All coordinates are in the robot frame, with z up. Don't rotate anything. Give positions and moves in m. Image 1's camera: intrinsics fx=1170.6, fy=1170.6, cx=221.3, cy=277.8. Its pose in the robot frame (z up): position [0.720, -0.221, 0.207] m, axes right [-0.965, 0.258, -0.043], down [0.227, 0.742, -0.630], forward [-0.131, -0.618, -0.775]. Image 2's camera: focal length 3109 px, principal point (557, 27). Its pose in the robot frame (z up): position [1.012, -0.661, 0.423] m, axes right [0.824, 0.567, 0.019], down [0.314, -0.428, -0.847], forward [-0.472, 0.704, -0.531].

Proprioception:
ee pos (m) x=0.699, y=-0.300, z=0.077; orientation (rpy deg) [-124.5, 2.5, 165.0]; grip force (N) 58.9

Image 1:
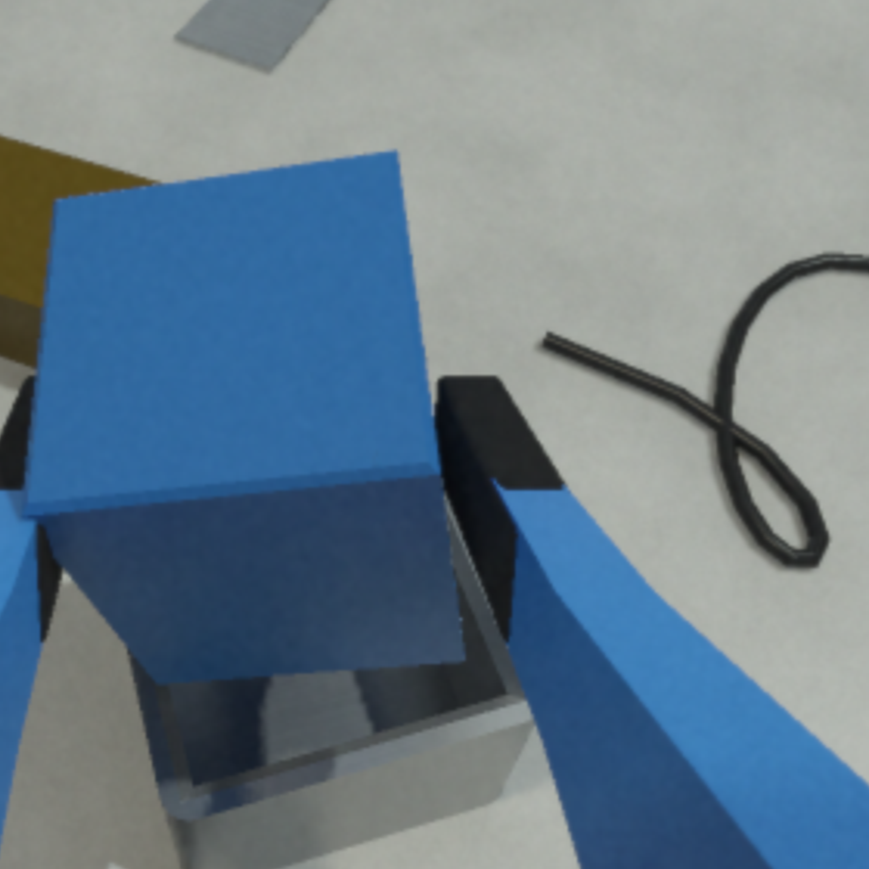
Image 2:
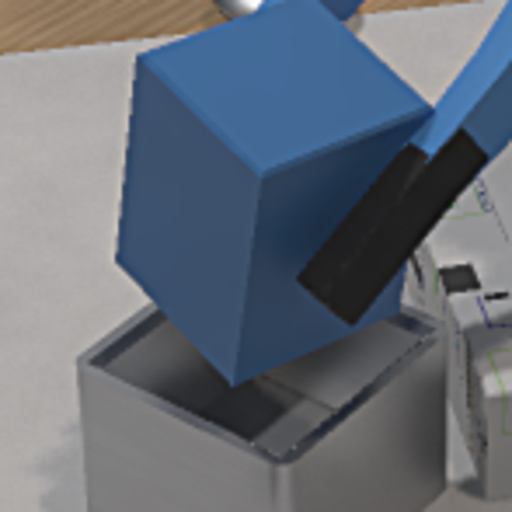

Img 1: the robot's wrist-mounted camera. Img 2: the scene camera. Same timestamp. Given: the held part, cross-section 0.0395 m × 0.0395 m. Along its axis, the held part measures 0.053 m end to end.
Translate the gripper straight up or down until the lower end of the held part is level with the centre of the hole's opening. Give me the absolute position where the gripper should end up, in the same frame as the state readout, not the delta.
x=0.699, y=-0.300, z=0.063
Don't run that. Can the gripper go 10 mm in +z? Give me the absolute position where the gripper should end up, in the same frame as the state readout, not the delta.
x=0.699, y=-0.300, z=0.087
